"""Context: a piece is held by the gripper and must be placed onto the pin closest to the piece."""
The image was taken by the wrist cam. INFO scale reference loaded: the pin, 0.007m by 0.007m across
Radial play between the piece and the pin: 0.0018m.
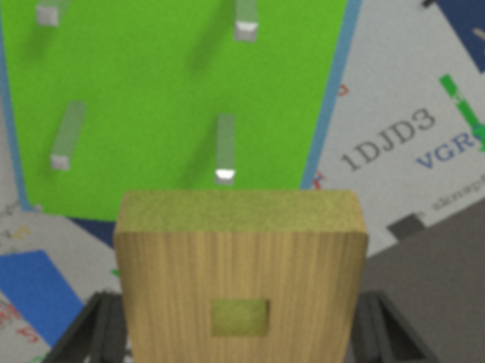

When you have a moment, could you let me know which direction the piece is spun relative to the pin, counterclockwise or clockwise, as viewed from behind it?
Counterclockwise
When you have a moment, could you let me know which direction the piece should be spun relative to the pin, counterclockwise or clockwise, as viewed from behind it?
Clockwise
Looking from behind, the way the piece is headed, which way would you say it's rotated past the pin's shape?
Counterclockwise.
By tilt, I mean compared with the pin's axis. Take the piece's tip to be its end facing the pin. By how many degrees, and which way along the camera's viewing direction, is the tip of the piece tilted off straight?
8° away from the camera
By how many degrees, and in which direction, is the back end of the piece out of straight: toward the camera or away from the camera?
8°, toward the camera
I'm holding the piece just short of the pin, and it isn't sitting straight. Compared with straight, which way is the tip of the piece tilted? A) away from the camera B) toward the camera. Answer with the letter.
A
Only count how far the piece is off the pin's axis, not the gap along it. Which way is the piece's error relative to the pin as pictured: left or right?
Left
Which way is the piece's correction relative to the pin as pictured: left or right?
Right
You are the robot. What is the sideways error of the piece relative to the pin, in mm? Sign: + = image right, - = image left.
-2.1 mm
